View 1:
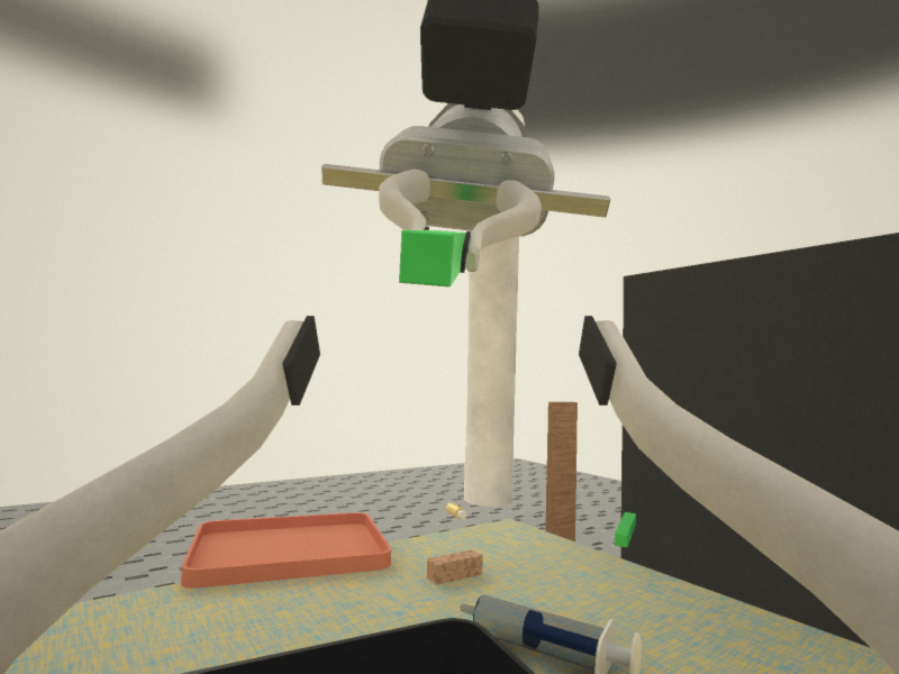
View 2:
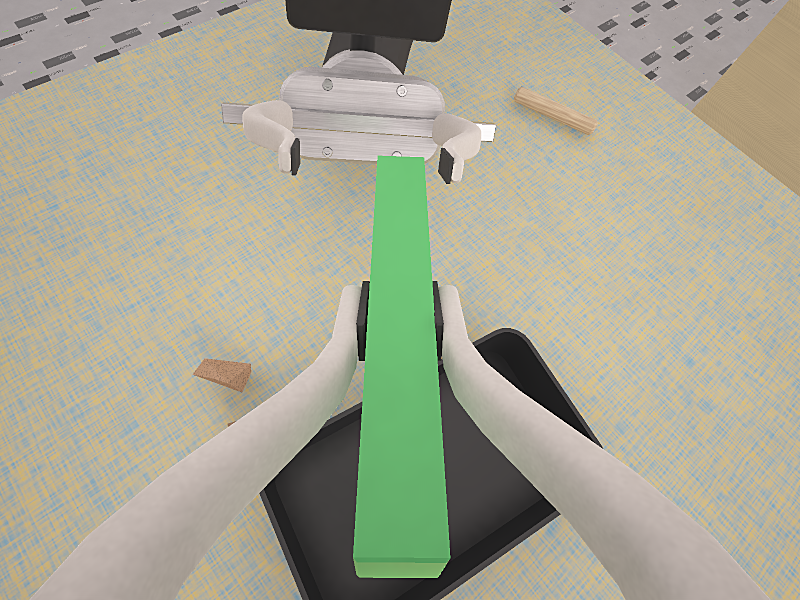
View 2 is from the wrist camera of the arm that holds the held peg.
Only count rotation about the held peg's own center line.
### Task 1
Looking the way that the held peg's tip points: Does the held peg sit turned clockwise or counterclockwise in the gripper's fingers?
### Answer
clockwise

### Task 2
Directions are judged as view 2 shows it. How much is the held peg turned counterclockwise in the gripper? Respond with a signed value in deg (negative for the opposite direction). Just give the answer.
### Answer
-2
